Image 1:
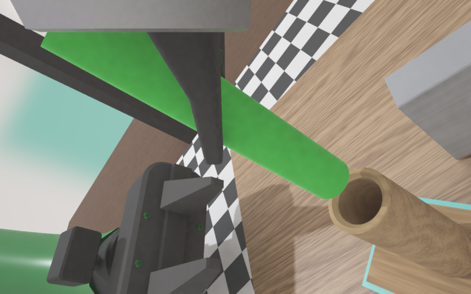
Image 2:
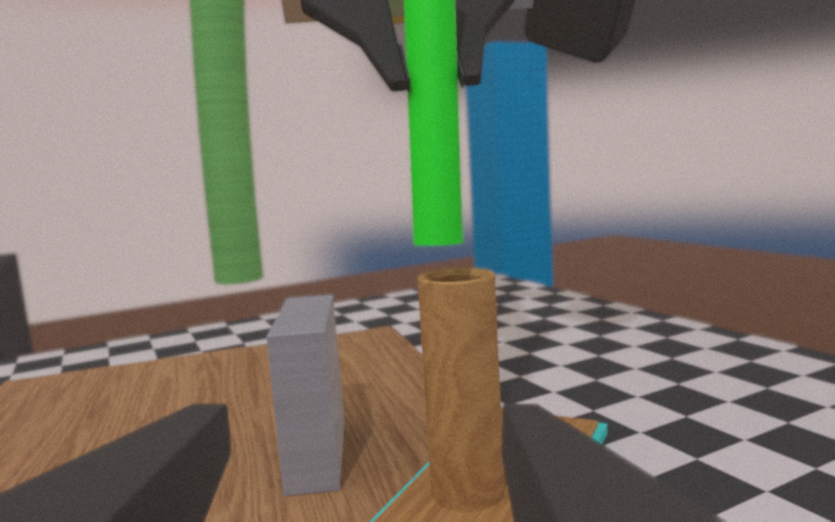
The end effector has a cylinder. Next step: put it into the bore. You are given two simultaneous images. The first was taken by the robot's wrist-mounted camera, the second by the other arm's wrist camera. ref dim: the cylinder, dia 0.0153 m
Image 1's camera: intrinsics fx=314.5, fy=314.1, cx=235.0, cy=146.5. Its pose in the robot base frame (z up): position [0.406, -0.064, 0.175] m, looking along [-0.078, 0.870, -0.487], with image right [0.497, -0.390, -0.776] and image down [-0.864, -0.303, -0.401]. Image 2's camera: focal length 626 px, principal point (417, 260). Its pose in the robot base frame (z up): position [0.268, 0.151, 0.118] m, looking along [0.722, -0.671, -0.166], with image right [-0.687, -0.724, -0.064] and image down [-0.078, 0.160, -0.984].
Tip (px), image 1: (329, 178)
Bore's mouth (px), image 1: (356, 199)
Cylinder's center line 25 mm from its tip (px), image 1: (283, 149)
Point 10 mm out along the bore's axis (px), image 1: (338, 189)
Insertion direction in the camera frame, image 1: [0.78, 0.40, 0.49]
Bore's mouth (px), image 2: (455, 275)
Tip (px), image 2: (438, 243)
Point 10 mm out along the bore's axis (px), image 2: (454, 243)
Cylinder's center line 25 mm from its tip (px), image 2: (435, 161)
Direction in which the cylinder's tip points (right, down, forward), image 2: [0.04, 0.99, 0.10]
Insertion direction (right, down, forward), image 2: [0.06, 0.98, 0.17]
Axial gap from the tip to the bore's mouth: 11 mm
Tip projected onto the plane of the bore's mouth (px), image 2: (440, 277)
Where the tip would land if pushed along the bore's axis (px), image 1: (347, 188)

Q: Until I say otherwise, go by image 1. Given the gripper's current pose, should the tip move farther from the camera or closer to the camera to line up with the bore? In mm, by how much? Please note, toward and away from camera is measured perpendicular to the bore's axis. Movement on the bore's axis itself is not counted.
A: 5 mm closer

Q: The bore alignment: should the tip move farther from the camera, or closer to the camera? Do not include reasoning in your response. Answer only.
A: Closer

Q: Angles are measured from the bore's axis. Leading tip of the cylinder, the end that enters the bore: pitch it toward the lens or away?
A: Toward the lens

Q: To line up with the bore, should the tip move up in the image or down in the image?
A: Down

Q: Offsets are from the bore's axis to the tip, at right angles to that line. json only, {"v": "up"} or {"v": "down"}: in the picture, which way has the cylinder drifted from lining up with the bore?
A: {"v": "up"}

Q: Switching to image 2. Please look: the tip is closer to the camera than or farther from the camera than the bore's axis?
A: Closer

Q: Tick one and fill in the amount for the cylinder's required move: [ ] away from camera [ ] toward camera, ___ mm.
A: Away from camera, 3 mm
